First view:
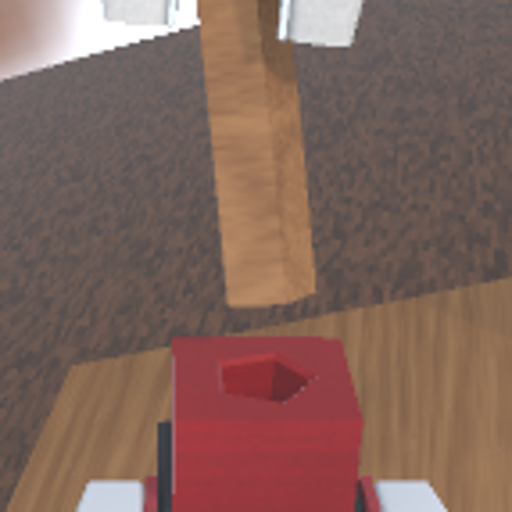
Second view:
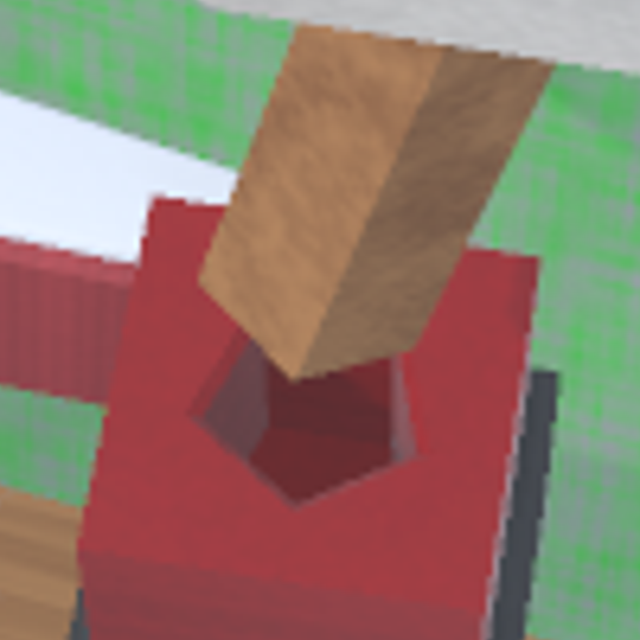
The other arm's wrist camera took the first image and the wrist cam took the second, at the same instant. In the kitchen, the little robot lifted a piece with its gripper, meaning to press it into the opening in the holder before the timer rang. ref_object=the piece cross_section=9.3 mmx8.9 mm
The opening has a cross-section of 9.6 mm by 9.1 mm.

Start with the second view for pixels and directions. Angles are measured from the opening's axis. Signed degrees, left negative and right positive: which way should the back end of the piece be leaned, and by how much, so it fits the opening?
-15°
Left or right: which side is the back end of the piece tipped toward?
Right
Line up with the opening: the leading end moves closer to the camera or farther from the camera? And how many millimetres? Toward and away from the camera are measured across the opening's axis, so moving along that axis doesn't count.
0.0 mm
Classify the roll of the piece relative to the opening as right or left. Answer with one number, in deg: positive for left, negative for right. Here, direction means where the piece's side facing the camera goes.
0
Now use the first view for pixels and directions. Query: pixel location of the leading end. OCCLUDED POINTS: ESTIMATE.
(267, 297)
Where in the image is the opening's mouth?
(262, 376)
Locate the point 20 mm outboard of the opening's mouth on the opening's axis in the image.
(270, 192)
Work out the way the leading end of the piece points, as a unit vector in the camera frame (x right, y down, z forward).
[0.11, 0.98, 0.19]
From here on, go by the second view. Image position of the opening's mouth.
(315, 399)
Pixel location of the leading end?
(311, 287)
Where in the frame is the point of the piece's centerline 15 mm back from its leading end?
(414, 55)
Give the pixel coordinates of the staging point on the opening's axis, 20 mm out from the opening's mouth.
(312, 129)
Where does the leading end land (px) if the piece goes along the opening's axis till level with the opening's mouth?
(312, 400)
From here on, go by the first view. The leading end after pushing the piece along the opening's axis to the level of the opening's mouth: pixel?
(263, 376)
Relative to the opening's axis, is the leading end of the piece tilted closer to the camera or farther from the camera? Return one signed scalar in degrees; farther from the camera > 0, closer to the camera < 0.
-14
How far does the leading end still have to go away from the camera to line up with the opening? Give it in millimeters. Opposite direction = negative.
0.1
